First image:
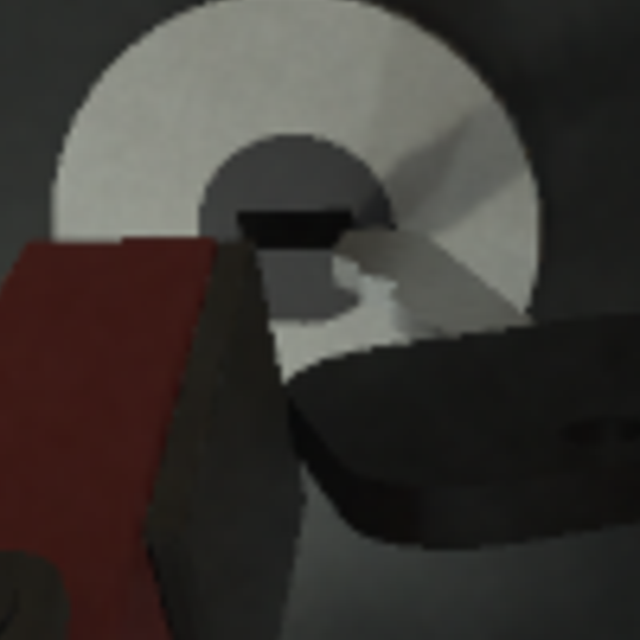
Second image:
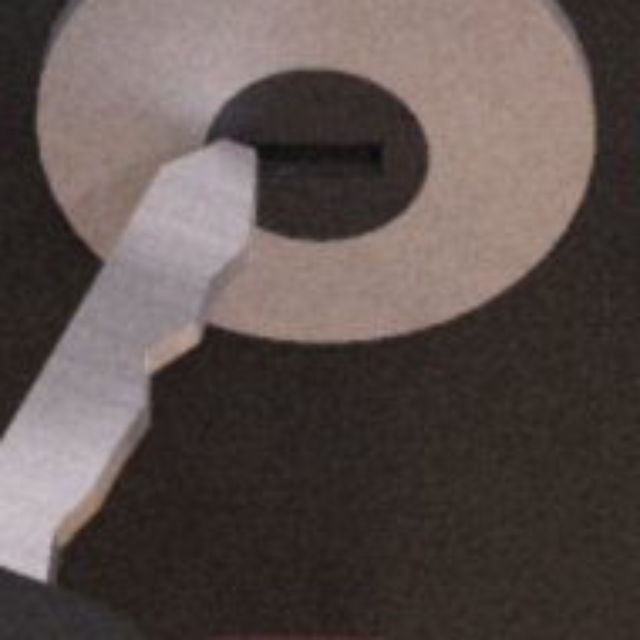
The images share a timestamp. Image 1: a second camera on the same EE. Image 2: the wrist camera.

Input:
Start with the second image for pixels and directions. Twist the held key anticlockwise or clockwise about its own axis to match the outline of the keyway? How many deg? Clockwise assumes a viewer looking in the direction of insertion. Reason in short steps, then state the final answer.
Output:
Across its tip, its midline runs from (224,151) to (257,162)
Matched to the keyway, that would run from (224,151) to (257,162)
So it's rolled about 0°
=> 0°

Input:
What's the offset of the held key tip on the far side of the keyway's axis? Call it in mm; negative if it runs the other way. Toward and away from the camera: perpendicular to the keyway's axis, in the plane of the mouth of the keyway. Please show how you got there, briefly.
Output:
The second image: tip at (241,156), keyway at (317,160)
The first image: tip at (361,243), keyway at (296,230)
Let g be the gap along the axis, d the offset away from the second image's camera, and s the offset to the right in the second image
s ≈ -4.2 mm
In the second image it looks -0.1 mm out along the axis: 0.71 g + 0.7 d + 0.02 s = -0.1
In the first image it looks -1.6 mm out along the axis: 0.32 g - 0.79 d + 0.53 s = -1.6
Solving: g = 0.5 mm, d = -0.6 mm
=> -0.6

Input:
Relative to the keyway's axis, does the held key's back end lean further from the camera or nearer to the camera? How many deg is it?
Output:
4° further
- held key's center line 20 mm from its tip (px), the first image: (446,318)
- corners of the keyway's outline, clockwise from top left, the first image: (237,211), (353,208), (355,248), (240,251)
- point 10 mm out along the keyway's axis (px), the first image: (263,274)
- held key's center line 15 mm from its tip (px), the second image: (121,368)
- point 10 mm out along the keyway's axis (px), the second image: (315,305)
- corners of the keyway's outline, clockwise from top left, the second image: (250,142), (383,142), (382,178), (253,178)
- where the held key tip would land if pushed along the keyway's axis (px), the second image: (241,148)
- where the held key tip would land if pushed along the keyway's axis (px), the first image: (363,241)
